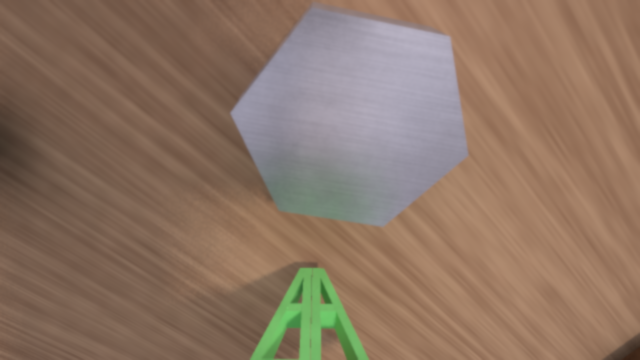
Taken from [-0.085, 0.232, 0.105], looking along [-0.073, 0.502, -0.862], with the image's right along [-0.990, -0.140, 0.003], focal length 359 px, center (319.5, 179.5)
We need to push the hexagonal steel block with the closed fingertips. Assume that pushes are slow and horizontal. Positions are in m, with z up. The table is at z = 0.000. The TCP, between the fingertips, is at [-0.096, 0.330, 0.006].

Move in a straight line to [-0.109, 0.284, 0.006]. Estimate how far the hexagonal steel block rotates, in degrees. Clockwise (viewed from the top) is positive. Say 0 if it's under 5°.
-14
